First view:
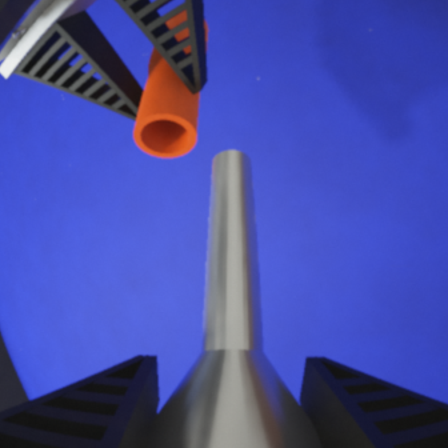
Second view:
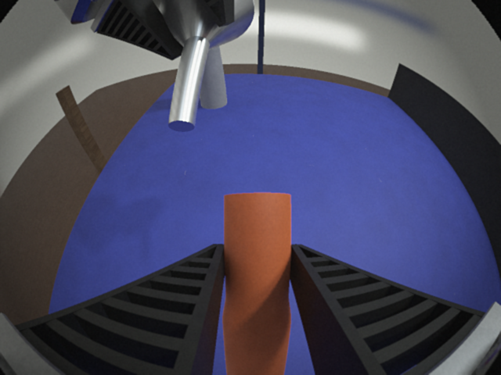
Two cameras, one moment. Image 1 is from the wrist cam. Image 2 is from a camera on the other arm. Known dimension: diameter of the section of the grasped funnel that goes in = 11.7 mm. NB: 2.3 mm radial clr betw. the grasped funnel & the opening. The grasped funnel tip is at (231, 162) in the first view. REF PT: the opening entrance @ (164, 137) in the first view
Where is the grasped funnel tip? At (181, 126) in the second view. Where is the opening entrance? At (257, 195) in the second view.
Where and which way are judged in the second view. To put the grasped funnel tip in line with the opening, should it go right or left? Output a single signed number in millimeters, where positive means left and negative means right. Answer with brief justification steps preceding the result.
Leading end at (181, 126), opening at (257, 195)
Gap along the axis ≈ 24.0 mm
Pushed straight in, it lands at (176, 195)
Its miss has a component of 81.7 px left
Scale that way ≈ 3.2 px/mm
Offset = 81.7 / 3.2 = 25.5 mm
Answer: -25.5
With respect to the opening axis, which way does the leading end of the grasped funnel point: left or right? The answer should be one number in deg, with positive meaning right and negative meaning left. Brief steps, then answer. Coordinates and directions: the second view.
Leading end at (181, 126)
50 mm back along its center line: (198, 38)
If it were straight, that would be at (197, 37)
The difference has a component of 1.6 px right
At about 2.11 px/mm, that's 1.6 / 2.11 = 0.8 mm
Its back end leans asin(0.8 / 50) = 1° that way, so its leading end points left
Answer: -1
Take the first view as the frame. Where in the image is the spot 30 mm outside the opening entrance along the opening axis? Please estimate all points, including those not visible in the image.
(154, 215)
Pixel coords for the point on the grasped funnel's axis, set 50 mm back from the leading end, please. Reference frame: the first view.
(232, 384)
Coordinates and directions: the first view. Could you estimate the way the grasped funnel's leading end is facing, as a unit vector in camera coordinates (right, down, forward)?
[0.01, -0.94, 0.35]
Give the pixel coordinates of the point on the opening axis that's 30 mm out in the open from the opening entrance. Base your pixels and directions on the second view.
(255, 110)
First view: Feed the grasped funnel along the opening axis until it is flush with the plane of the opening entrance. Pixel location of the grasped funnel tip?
(230, 101)
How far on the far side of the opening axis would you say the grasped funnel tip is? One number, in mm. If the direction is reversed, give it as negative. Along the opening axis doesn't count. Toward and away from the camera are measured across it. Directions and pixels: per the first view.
-17.2
